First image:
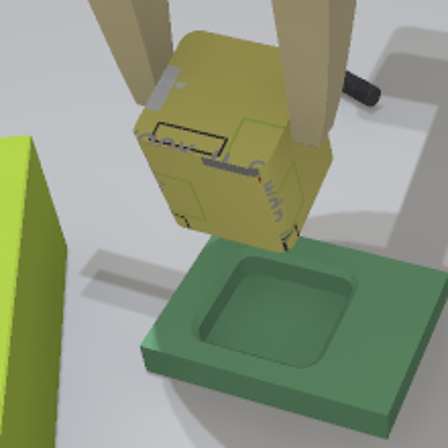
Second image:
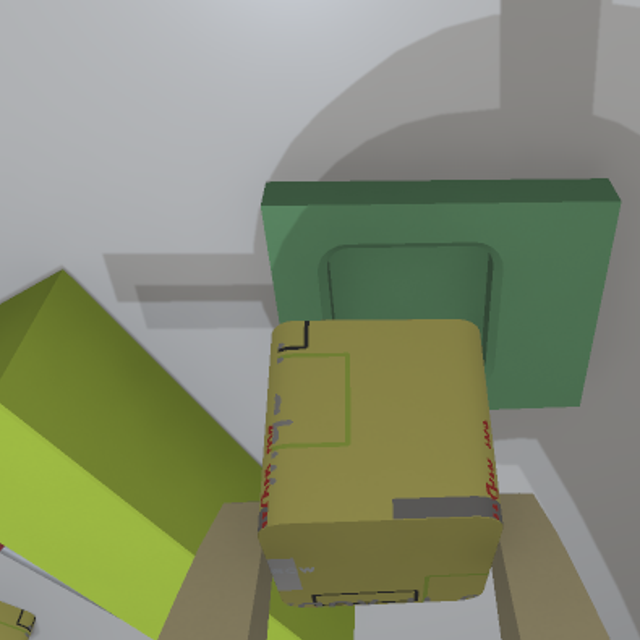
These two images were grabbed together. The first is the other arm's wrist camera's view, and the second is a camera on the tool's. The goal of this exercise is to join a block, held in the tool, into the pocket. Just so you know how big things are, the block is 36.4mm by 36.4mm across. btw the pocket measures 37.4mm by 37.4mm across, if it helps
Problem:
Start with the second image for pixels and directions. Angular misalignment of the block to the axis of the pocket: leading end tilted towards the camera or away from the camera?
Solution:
towards

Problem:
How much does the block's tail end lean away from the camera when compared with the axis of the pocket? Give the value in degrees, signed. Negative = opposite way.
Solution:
15

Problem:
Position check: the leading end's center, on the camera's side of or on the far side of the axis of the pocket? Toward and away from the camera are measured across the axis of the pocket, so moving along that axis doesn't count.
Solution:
camera's side

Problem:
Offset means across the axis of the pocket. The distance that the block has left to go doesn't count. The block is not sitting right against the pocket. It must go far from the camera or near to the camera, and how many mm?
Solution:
Far from the camera, by 10.6 mm.

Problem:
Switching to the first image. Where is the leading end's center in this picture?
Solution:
(254, 186)

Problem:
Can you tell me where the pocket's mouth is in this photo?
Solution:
(275, 304)

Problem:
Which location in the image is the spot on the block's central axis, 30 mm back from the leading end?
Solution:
(230, 116)

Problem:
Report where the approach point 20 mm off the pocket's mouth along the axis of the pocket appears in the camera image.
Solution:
(270, 255)

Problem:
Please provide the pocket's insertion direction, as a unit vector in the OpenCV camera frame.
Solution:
[0.01, 0.62, 0.78]

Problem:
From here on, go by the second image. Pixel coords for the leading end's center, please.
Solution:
(378, 382)

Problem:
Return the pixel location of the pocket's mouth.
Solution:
(411, 323)

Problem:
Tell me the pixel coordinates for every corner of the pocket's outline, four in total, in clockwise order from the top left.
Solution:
(324, 253), (496, 250), (485, 382), (338, 387)

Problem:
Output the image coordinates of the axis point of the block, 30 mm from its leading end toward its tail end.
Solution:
(382, 525)

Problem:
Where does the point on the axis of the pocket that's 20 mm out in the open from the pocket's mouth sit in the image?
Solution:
(416, 376)

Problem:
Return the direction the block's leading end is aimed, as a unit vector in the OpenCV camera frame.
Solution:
[-0.07, -0.86, 0.51]

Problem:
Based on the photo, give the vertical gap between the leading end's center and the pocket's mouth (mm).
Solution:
34.6 mm

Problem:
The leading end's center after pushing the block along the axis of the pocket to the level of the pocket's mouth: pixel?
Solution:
(375, 285)

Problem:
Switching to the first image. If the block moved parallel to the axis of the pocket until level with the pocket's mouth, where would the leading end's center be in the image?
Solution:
(264, 274)

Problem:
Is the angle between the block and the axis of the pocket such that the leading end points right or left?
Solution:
right

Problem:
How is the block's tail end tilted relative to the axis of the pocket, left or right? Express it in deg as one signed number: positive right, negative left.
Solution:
-7
